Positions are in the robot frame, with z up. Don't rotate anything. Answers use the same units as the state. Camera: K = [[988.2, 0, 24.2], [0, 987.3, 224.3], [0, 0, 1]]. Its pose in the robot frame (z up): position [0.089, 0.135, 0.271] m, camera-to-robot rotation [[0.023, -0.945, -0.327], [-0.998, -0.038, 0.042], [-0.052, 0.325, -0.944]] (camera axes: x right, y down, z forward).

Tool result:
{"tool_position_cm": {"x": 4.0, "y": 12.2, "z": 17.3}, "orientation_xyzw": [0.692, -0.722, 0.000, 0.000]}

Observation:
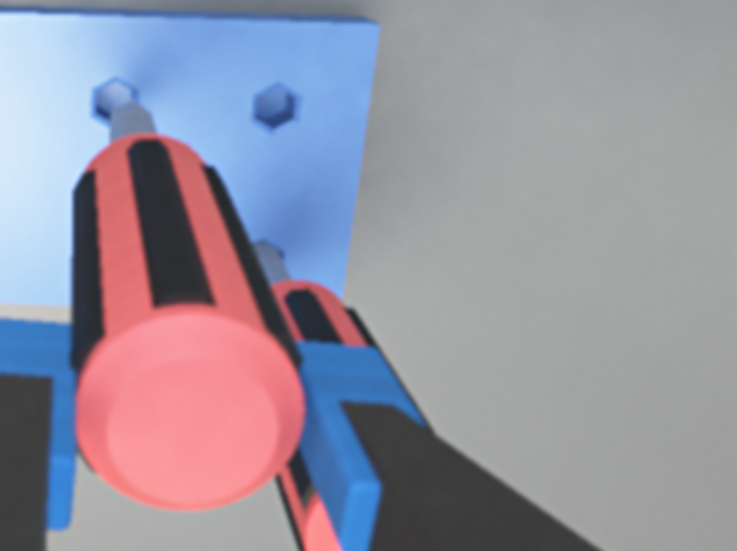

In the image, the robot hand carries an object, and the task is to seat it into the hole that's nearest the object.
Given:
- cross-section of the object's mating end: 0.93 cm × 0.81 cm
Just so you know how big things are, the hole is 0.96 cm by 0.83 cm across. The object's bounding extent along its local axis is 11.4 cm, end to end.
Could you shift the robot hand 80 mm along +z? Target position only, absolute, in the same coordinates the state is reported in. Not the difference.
{"x": 4.0, "y": 12.2, "z": 25.3}
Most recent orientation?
[0.692, -0.722, 0.000, 0.000]
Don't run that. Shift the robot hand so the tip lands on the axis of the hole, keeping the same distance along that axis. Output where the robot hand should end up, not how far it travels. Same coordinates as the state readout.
{"x": 4.0, "y": 12.5, "z": 17.3}
